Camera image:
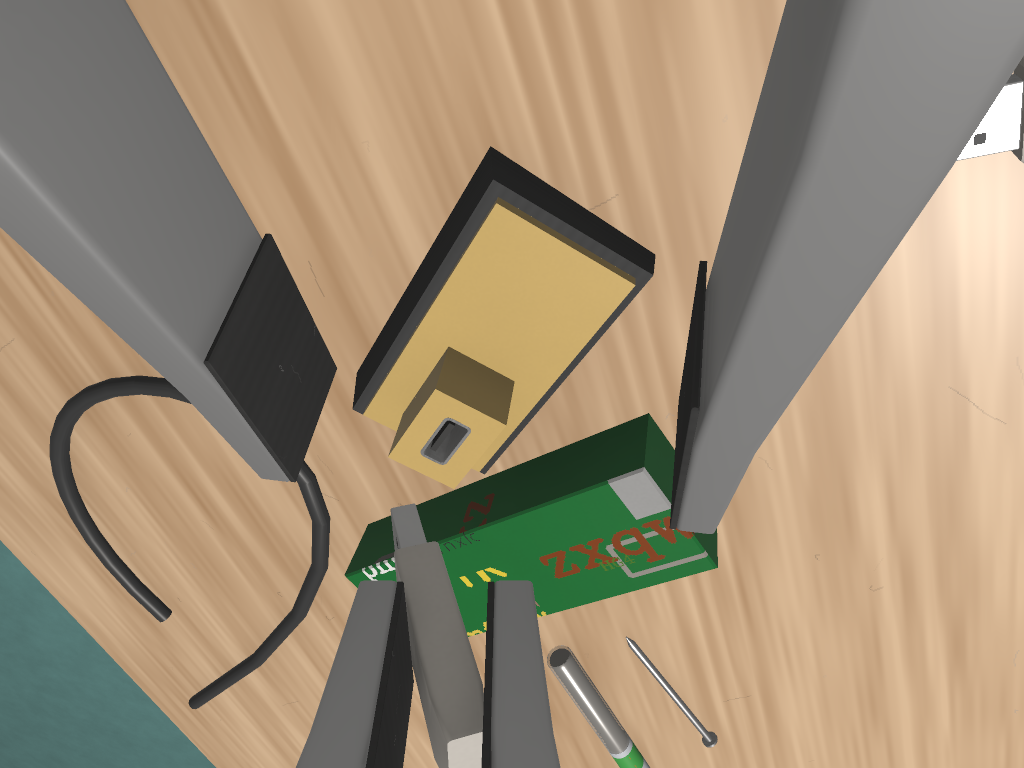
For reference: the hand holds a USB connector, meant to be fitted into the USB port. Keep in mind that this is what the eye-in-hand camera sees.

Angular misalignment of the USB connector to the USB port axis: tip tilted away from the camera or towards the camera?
Away
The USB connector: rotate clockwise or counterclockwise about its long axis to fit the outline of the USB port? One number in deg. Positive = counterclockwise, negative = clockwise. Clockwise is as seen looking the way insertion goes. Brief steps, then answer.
Across its tip, its midline runs from (392, 531) to (417, 526)
Matched to the USB port, that would run from (393, 526) to (415, 530)
So it's rolled about 29° counterclockwise
=> -29
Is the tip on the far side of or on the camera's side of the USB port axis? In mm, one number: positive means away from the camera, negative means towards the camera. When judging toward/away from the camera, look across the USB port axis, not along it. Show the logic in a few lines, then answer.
Tip at (404, 528), USB port at (445, 441)
Gap along the axis ≈ 32.7 mm
Pushed straight in, it lands at (439, 411)
Its miss has a component of 27.9 px towards the camera
Scale that way ≈ 3.31 px/mm
Offset = 27.9 / 3.31 = 8.4 mm
=> -8.4
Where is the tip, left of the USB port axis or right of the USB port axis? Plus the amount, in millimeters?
Left, 3.0 mm
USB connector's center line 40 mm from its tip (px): (458, 725)
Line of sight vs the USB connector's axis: 46°
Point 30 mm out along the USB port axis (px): (416, 548)
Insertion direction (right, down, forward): [0.12, -0.63, 0.77]
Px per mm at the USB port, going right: 4.5
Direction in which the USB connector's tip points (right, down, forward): [-0.30, -0.55, 0.78]
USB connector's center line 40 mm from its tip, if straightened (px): (341, 746)
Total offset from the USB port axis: 9.0 mm
